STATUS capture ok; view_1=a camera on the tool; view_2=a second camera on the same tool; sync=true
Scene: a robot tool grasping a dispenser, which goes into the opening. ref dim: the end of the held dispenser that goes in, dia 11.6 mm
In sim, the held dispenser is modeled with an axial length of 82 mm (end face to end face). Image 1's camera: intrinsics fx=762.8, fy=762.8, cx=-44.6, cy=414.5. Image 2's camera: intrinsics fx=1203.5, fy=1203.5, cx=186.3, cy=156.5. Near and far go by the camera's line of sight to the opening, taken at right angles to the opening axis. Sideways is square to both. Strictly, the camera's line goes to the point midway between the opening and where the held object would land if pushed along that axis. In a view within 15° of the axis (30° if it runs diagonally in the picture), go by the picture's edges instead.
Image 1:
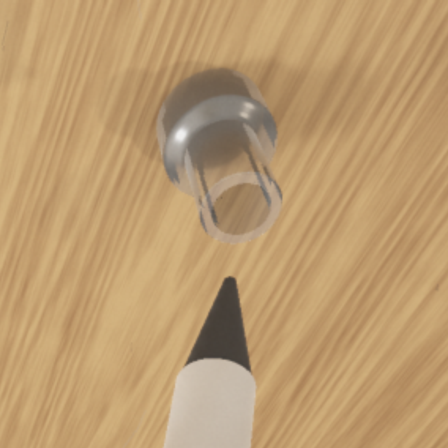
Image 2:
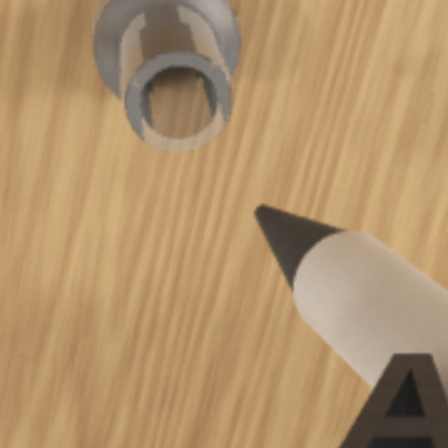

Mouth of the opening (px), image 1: (241, 209)
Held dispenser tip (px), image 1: (229, 281)
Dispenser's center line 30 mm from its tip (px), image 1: (213, 397)
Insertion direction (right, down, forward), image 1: [0.09, -0.69, 0.72]
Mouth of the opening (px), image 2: (178, 102)
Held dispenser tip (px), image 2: (262, 212)
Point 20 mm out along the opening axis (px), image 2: (188, 148)
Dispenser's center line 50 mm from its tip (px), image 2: (438, 363)
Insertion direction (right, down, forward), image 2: [-0.08, -0.38, 0.92]
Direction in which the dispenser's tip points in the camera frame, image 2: [-0.29, -0.25, 0.92]
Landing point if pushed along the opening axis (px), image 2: (233, 122)
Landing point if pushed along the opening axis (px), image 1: (203, 192)

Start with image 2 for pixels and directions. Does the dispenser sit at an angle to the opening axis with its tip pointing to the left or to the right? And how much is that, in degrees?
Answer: Left, 14°

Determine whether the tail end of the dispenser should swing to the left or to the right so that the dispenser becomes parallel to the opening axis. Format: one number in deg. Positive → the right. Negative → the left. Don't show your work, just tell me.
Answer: -14

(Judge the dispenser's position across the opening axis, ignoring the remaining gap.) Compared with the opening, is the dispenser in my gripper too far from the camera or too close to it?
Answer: It's too far from the camera.

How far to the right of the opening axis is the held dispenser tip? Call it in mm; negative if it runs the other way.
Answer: 7.8

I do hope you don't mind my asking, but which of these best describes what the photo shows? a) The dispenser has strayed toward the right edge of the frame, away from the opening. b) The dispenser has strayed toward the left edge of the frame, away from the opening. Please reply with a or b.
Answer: a

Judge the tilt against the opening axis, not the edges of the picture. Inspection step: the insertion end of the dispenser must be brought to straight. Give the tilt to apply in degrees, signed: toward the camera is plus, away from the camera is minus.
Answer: 4°

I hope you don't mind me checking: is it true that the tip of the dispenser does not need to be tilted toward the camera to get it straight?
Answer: No

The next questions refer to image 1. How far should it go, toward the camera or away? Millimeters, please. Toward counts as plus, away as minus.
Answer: -7.5 mm

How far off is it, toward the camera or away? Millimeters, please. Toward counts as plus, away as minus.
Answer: +7.5 mm

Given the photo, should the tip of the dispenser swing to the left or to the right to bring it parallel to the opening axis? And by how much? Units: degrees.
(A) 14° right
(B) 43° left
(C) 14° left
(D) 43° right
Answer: C
